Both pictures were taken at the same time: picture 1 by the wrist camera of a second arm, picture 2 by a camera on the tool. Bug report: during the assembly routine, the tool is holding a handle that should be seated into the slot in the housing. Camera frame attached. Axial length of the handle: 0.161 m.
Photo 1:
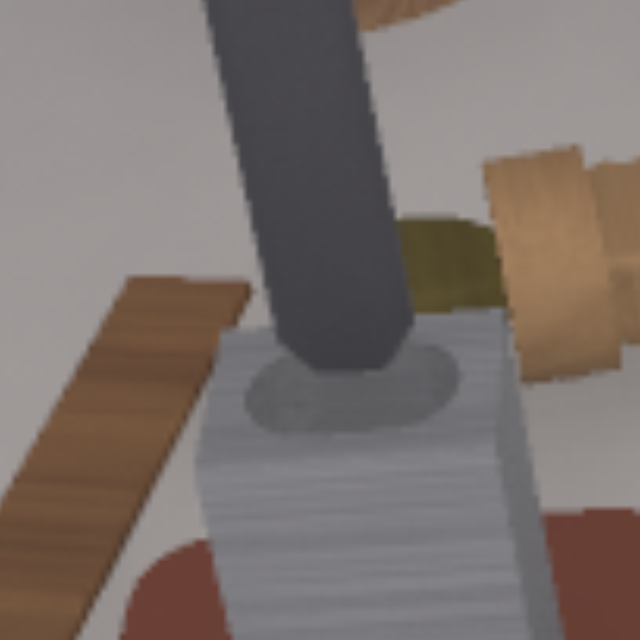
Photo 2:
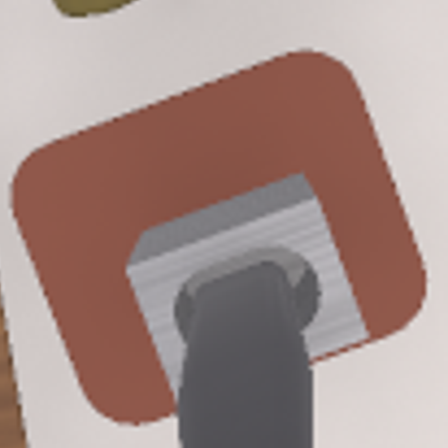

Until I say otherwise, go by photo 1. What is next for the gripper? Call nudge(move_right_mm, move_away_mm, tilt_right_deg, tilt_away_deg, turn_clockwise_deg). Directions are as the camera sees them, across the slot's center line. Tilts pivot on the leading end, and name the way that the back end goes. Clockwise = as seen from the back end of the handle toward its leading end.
nudge(-0.5, -2.4, 0, 0, 0)
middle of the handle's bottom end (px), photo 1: [352, 360]
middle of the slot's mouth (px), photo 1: [352, 387]
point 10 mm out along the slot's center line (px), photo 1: [334, 300]
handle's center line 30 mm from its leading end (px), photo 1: [296, 92]
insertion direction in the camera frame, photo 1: [0.18, 0.92, 0.36]
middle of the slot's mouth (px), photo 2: [247, 303]
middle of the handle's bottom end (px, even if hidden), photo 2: [241, 288]
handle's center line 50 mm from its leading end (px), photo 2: [244, 369]
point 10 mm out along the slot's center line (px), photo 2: [248, 316]
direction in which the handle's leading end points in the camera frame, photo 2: [0.02, -0.10, 0.99]
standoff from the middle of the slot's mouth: 1.3 mm
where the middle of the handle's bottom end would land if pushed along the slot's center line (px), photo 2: [241, 286]
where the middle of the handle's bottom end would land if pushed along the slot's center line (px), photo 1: [354, 371]
